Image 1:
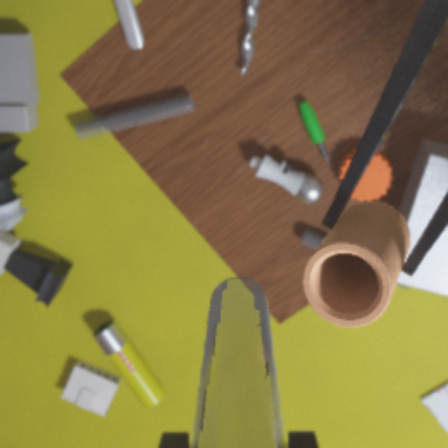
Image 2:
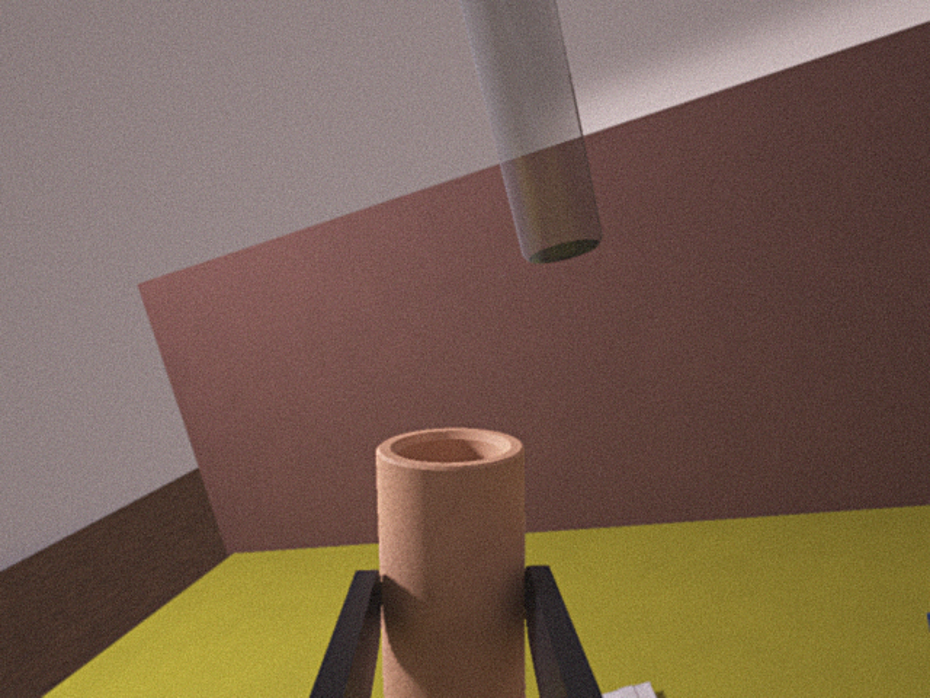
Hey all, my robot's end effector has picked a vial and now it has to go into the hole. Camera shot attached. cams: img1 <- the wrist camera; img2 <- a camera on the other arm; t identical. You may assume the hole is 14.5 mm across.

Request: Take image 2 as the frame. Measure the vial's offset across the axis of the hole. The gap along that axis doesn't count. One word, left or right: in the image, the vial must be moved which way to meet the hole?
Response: left
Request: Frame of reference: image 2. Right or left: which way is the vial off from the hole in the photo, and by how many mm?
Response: Right, 15.8 mm
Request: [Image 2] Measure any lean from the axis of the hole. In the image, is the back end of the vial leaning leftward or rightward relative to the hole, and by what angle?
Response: Leftward, 14°
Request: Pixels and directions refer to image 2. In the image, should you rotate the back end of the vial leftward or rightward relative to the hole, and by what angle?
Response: Rightward, 14°
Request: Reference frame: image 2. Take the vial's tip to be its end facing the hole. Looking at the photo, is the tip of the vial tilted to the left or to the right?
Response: To the right.
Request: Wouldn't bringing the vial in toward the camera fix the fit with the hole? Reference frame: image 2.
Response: Yes
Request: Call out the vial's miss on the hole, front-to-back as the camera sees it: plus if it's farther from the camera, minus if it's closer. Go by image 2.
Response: +4.7 mm
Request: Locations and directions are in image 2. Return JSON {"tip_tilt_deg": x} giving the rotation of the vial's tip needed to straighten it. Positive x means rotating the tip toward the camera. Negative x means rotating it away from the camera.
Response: {"tip_tilt_deg": 15}
